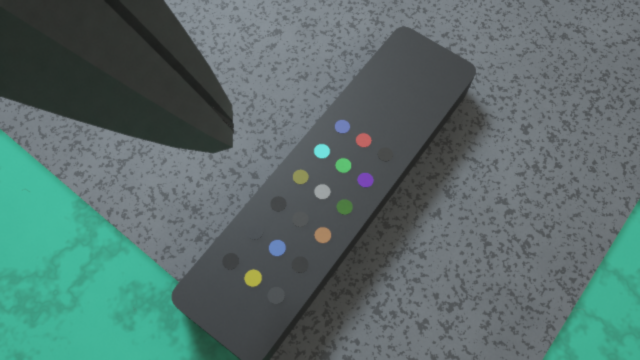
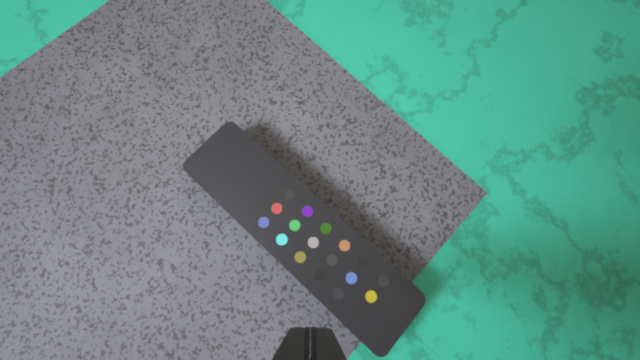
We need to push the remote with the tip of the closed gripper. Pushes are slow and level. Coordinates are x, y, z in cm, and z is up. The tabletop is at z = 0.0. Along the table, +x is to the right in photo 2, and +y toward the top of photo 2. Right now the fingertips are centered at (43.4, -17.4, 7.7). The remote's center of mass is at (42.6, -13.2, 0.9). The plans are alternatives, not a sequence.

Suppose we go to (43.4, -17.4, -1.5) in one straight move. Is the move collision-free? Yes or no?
No

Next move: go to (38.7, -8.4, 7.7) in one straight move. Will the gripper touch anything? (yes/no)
no

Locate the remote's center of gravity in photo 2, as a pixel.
(300, 229)

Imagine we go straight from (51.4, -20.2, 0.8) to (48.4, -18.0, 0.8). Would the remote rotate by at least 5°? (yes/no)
no

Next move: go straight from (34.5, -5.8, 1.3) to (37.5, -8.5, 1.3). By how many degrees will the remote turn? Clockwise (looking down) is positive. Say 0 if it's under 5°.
0

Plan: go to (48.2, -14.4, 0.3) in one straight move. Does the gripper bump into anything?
Yes

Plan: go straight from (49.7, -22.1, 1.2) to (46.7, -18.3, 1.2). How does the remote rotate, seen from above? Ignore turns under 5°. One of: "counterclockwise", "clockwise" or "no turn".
no turn
